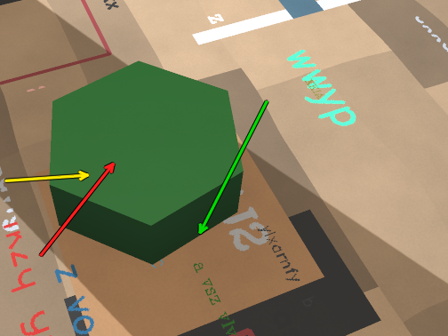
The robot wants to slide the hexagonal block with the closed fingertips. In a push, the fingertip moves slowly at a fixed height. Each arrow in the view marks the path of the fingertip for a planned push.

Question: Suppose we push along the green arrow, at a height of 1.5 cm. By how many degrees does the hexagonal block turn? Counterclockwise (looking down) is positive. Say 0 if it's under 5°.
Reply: -25

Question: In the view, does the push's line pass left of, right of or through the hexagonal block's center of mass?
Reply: Right of it

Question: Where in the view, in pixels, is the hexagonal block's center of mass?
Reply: (145, 156)

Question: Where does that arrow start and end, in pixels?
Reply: From (266, 101) to (200, 232)
